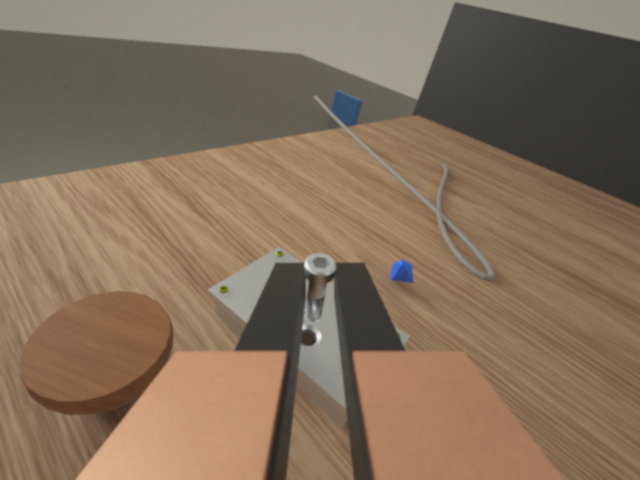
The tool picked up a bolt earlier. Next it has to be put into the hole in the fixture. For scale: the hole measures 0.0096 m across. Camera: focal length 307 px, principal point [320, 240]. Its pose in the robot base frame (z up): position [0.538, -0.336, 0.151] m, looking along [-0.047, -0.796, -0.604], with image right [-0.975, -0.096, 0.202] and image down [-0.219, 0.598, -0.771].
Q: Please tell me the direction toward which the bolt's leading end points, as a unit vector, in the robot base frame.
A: [-0.10, -0.04, -0.99]
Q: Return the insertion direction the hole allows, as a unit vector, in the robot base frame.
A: [0.00, 0.00, -1.00]
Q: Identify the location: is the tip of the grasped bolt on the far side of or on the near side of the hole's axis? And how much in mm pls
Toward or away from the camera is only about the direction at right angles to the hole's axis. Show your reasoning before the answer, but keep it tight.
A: Leading end at [313, 315], hole at [308, 335]
Gap along the axis ≈ 16.5 mm
Pushed straight in, it lands at [306, 336]
Its miss has a component of 0.9 px to the near side
Scale that way ≈ 1.74 px/mm
Offset = 0.9 / 1.74 = 0.5 mm
=> near side, 0.5 mm
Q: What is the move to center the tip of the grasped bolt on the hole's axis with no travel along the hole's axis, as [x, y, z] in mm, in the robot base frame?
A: [-0.7, -0.4, 0.0]
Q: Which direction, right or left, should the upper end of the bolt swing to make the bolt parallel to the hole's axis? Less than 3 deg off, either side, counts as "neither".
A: right
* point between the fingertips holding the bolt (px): [319, 278]
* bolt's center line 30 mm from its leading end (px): [320, 268]
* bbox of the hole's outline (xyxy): [298, 327, 317, 344]
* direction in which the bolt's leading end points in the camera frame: [-0.10, 0.77, 0.64]
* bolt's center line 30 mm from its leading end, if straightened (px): [327, 267]
